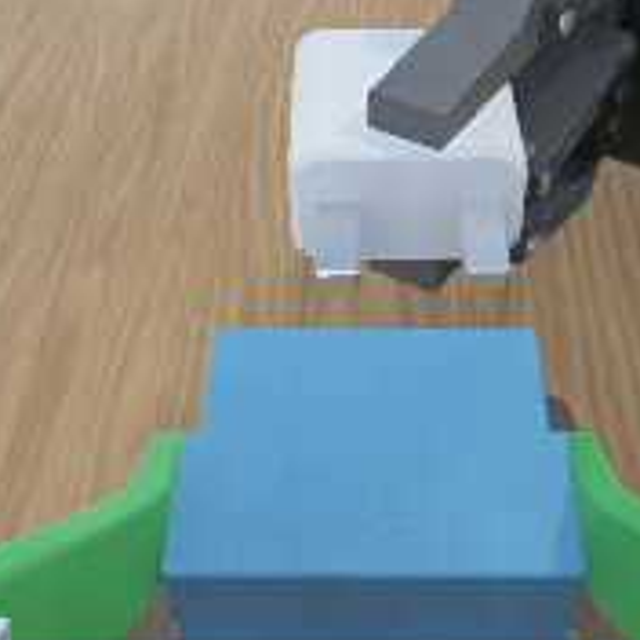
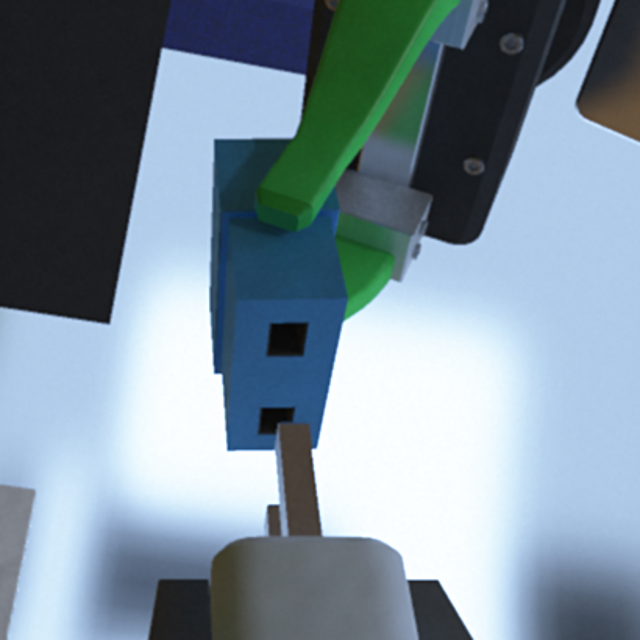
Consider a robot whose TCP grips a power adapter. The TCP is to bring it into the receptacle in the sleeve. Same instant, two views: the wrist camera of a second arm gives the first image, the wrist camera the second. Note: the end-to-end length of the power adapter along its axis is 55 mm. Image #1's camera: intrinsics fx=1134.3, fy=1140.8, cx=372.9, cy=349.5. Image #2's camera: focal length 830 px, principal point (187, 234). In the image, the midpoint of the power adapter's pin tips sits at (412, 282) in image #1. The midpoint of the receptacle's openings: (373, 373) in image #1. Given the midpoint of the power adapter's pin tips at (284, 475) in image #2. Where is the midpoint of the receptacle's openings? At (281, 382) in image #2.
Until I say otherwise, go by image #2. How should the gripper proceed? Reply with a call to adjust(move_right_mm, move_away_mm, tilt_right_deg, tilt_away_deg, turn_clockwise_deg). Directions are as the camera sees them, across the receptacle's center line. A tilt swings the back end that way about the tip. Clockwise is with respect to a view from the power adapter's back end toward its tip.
adjust(1.3, 6.0, 2, -1, 0)
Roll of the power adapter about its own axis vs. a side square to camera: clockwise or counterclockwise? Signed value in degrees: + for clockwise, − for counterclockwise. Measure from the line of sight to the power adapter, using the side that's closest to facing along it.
7.3
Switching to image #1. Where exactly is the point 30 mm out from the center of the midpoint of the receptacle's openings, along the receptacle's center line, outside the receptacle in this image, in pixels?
(373, 226)
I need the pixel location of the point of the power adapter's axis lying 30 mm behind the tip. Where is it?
(404, 161)
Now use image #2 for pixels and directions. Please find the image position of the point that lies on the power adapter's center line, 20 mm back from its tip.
(297, 622)
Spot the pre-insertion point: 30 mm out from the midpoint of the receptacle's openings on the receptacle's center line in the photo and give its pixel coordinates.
(304, 561)
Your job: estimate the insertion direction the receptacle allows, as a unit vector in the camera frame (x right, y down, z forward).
[-0.02, -0.69, 0.72]
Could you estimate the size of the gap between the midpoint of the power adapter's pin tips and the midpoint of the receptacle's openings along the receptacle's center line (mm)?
20.1 mm
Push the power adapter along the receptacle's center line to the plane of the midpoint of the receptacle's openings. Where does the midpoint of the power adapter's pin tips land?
(270, 361)
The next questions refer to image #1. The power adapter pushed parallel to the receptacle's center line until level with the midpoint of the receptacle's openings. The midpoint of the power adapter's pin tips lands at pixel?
(416, 384)
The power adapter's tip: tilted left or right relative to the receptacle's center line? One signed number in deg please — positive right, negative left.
1.3
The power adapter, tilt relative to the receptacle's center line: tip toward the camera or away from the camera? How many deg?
Toward, 1.4°
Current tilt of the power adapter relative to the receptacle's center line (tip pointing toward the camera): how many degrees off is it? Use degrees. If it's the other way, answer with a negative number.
1.4
